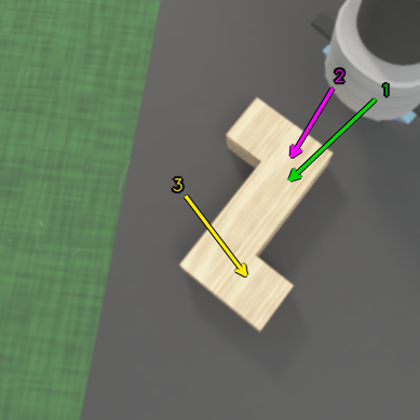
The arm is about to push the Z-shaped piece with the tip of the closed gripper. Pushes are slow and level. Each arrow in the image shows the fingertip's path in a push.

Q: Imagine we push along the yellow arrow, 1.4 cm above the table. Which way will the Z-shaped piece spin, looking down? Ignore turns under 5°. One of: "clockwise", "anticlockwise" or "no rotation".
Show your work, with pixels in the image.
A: The push goes from [186, 196] to [245, 274].
In the image, it goes mostly down.
The center of mass is at [258, 211].
The push's line passes left of the center of mass.
Pushing down, left of the center of mass, turns it counterclockwise.
Answer: anticlockwise
